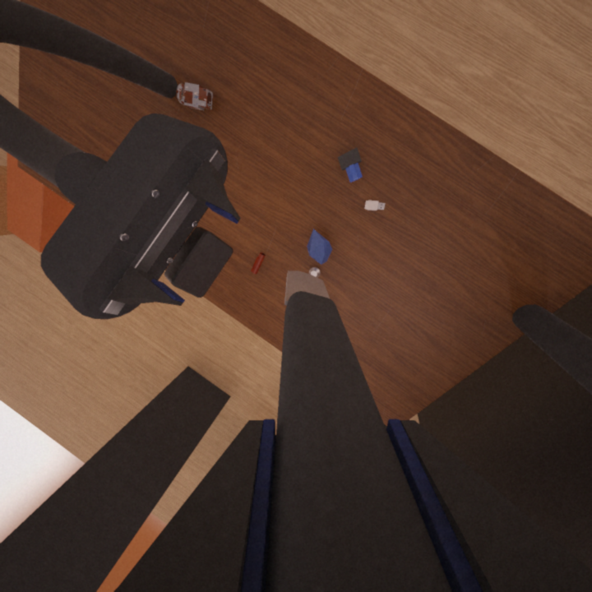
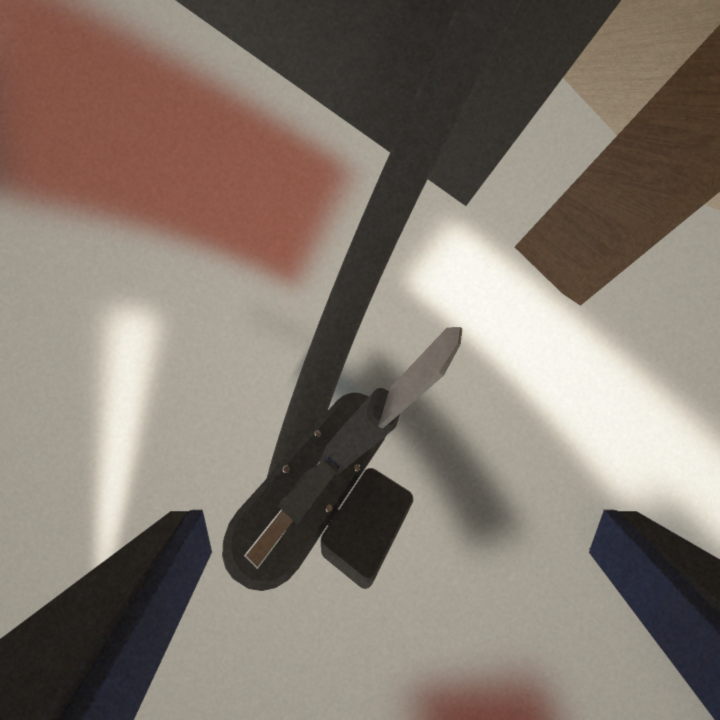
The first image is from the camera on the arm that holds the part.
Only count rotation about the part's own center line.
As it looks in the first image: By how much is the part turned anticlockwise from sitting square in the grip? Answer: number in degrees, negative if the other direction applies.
-16
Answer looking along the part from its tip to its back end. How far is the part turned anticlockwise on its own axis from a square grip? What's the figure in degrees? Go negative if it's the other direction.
16
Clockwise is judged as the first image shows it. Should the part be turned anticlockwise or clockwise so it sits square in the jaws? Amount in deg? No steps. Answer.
Anticlockwise, 16°
